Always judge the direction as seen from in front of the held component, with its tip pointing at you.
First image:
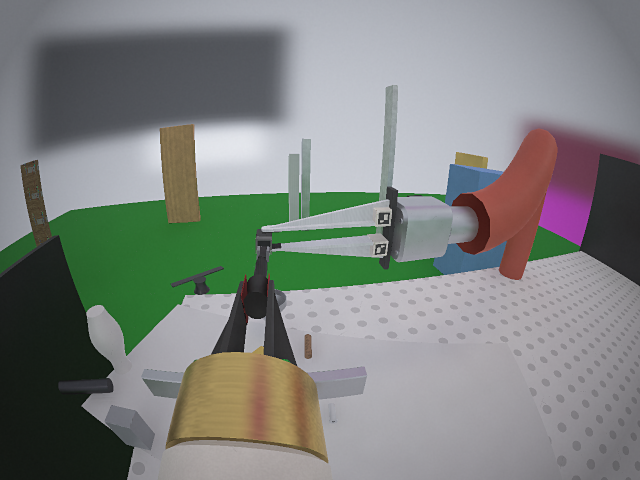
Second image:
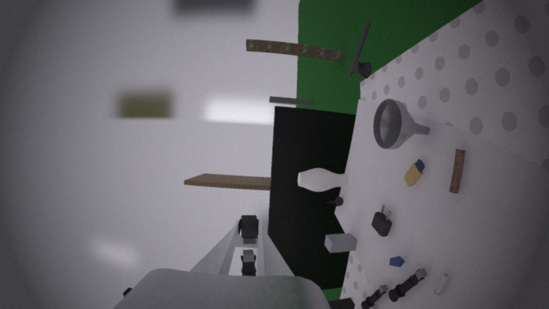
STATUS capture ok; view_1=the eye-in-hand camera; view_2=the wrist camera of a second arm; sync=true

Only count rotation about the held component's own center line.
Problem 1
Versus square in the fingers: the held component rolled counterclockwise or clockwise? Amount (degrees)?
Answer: 7° counterclockwise
